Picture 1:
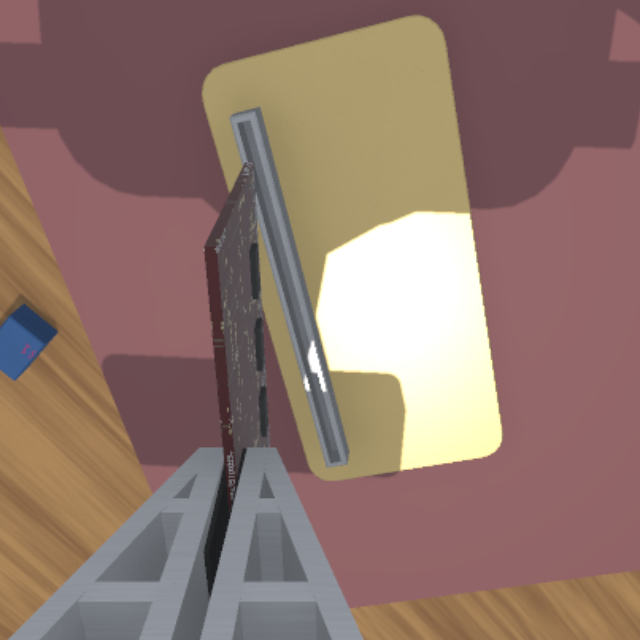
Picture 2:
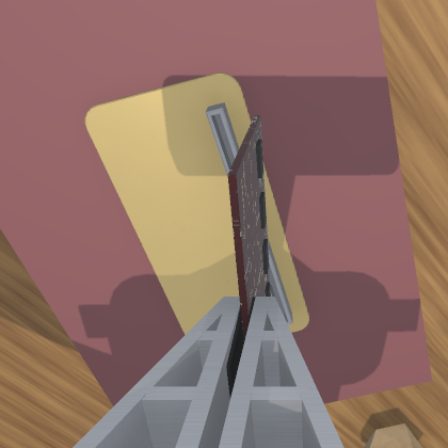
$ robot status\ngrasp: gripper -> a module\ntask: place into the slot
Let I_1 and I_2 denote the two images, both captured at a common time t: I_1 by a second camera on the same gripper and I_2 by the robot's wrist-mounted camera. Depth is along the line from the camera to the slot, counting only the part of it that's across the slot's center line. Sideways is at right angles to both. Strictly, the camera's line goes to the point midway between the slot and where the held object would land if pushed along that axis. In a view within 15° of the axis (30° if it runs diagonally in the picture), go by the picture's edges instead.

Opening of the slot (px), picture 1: [294, 310]
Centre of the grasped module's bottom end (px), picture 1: [261, 365]
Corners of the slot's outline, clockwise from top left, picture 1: [237, 126], [251, 123], [340, 459], [329, 461]
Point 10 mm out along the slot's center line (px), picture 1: [289, 327]
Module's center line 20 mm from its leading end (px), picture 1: [252, 413]
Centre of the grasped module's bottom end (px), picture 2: [265, 248]
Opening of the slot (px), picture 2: [254, 231]
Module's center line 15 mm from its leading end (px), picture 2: [261, 272]
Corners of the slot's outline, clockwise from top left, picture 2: [211, 118], [220, 115], [288, 320], [281, 322]
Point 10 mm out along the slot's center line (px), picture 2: [253, 245]
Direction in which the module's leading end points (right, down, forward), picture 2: [0.00, -0.53, 0.85]
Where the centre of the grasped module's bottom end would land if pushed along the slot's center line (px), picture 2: [266, 219]
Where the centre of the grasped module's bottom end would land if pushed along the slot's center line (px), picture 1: [275, 328]

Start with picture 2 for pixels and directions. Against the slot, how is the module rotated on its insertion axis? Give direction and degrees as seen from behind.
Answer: Clockwise 13°

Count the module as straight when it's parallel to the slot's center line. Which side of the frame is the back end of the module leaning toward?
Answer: Left

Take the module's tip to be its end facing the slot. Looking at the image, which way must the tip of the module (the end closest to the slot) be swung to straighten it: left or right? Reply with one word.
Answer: left

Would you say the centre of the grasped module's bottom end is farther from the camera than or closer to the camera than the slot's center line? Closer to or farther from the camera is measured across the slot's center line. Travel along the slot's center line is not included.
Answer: Closer

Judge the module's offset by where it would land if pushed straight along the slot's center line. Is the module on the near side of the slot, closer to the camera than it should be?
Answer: Yes

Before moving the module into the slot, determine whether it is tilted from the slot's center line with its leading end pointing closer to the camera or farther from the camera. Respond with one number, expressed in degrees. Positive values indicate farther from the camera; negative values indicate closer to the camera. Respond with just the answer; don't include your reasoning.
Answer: 1
